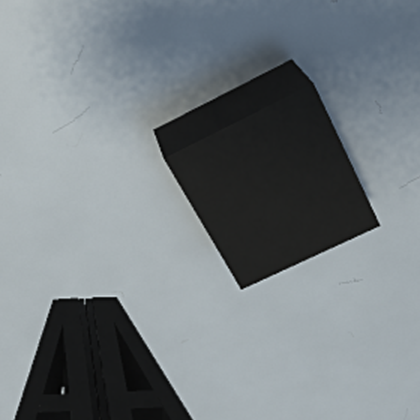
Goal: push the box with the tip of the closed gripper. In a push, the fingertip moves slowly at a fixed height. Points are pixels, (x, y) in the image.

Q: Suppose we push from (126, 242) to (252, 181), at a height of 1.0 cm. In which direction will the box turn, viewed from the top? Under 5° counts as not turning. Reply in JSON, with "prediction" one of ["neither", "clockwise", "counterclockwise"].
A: {"prediction": "neither"}
